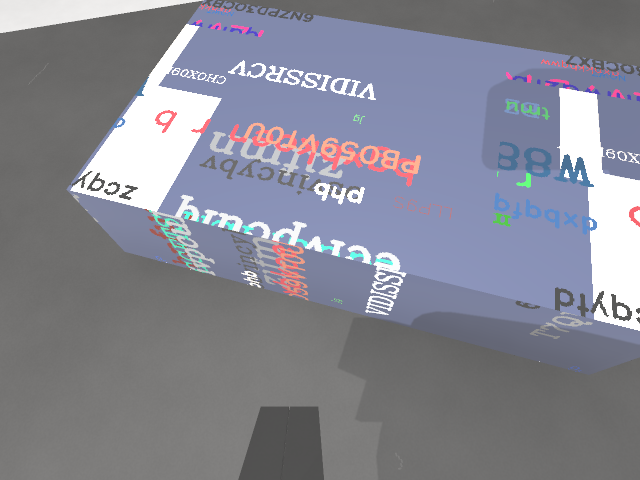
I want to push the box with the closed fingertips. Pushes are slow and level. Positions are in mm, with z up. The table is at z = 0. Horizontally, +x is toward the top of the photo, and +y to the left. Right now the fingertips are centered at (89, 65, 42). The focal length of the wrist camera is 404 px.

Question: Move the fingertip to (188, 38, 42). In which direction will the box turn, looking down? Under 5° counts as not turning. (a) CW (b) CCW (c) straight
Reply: c

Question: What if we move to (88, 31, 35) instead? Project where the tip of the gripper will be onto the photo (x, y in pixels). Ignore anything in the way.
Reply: (406, 434)

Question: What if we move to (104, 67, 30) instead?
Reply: (289, 380)

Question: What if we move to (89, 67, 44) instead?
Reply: (283, 428)

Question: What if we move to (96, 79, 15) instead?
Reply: (258, 412)

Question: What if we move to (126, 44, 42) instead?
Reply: (357, 302)

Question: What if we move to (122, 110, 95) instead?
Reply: (66, 234)
